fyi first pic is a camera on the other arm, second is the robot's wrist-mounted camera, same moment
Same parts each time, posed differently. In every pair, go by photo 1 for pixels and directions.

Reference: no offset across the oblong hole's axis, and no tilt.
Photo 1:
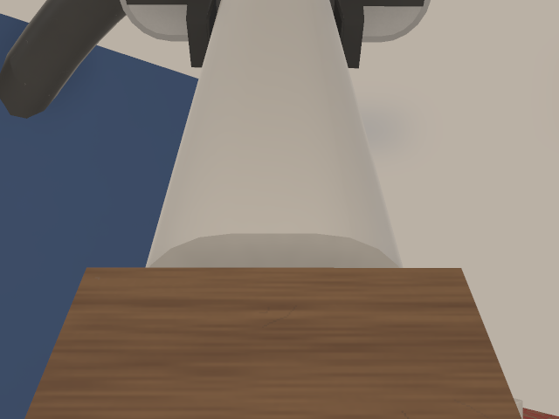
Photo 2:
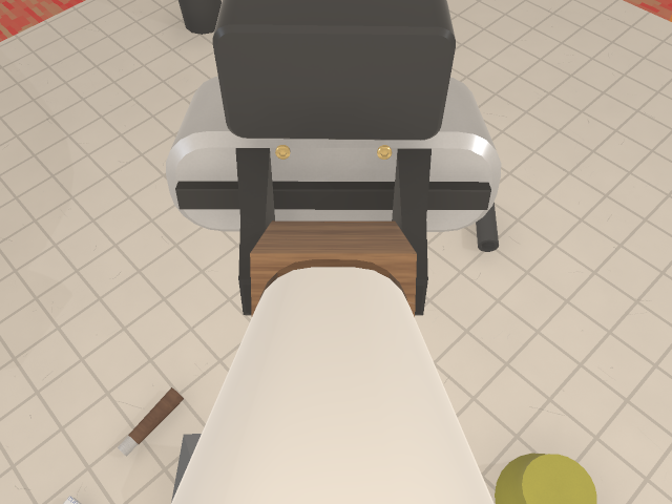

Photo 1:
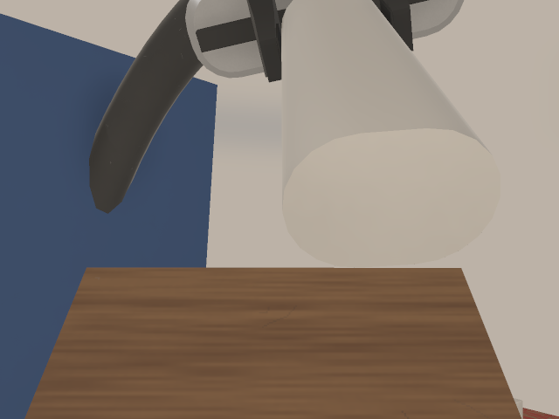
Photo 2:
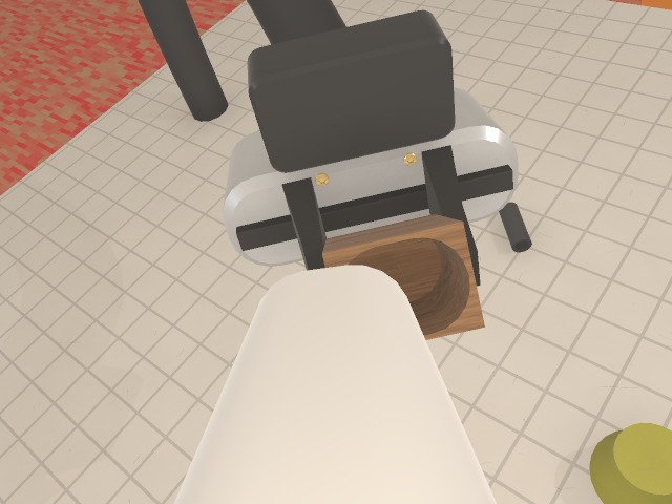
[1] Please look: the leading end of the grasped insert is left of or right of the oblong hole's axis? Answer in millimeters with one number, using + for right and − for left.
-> 19
